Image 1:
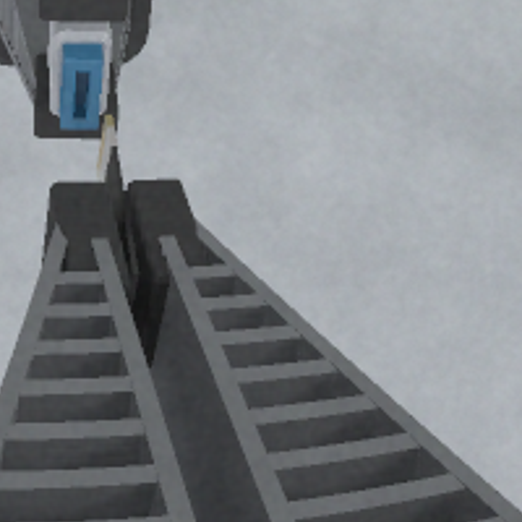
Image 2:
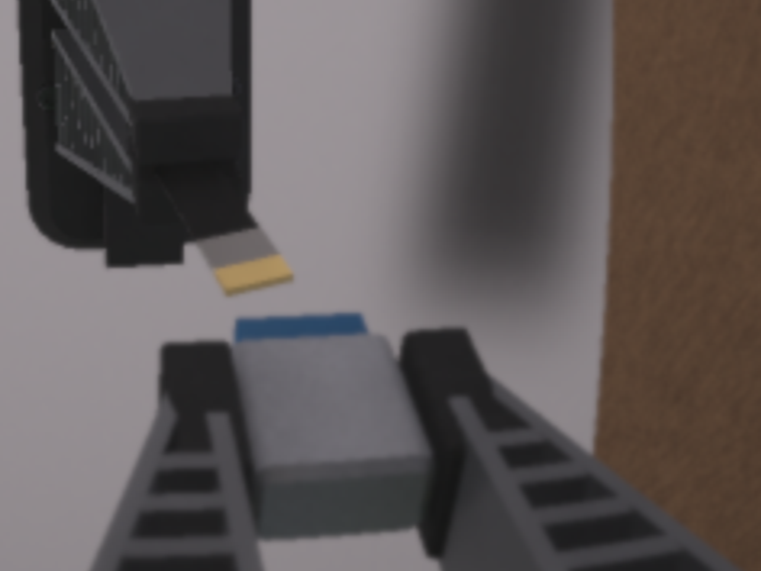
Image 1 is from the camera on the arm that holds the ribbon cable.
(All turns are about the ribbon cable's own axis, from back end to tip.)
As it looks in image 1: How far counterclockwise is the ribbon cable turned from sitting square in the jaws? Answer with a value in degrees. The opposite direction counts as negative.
-4
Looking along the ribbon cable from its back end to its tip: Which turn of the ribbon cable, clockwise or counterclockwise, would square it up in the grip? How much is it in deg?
Counterclockwise, 4°
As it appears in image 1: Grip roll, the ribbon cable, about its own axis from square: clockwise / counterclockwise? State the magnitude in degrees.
Clockwise, 4°
